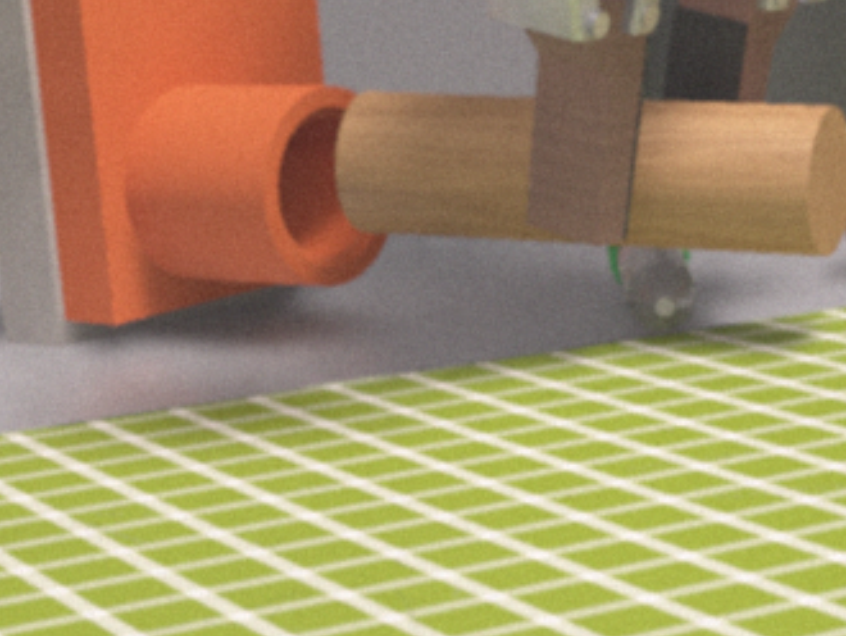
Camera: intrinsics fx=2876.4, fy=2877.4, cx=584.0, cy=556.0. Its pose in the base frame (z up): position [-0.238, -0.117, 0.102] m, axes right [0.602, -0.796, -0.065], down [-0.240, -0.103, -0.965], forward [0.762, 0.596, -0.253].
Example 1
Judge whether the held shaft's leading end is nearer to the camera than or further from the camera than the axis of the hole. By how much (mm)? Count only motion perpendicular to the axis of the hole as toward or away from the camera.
further, 1 mm
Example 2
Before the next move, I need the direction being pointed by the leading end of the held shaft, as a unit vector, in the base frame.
[-0.26, 0.97, 0.05]
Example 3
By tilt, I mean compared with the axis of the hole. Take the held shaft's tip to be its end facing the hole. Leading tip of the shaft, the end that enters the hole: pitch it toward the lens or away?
Away
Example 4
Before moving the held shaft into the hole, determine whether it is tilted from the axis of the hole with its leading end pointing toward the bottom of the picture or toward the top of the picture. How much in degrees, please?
up, 0.7°
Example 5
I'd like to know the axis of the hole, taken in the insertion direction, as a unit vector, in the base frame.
[0.00, 1.00, 0.00]
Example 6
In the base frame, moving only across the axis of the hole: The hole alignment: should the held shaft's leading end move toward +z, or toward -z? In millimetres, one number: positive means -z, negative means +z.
5
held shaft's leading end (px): [367, 162]
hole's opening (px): [332, 186]
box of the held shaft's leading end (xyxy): [335, 91, 397, 232]
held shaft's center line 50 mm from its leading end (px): [599, 172]
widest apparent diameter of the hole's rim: 141 px
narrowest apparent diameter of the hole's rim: 94 px
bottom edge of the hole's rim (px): [331, 257]
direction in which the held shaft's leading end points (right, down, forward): [-0.93, -0.09, 0.37]
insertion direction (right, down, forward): [-0.80, -0.10, 0.60]
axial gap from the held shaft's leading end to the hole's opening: 8 mm
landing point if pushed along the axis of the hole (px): [336, 161]
